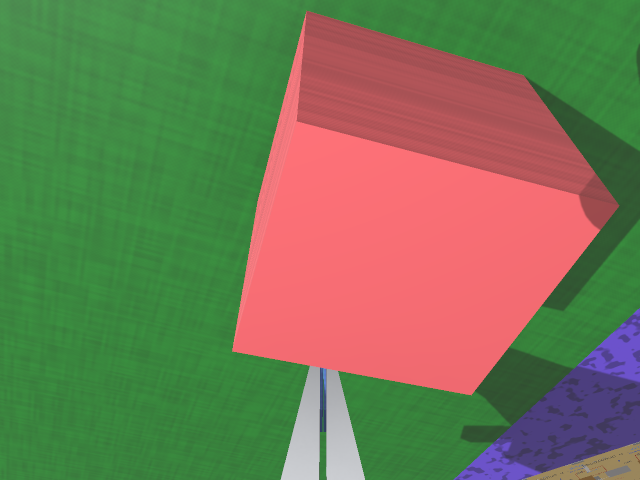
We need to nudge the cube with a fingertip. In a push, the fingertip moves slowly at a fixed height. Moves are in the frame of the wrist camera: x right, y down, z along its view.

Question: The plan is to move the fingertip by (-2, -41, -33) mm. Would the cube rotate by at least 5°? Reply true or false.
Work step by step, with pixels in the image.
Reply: The push goes from (323, 367) to (313, 212).
In the image, it goes mostly up.
The center of mass is at (388, 202). Projected to the push's height, it's at (390, 215).
The push's line passes left of the center of mass.
Pushing up, left of the center of mass, turns it clockwise.
Answer: true

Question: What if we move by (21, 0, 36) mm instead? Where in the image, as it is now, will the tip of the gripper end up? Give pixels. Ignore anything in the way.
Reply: (383, 341)
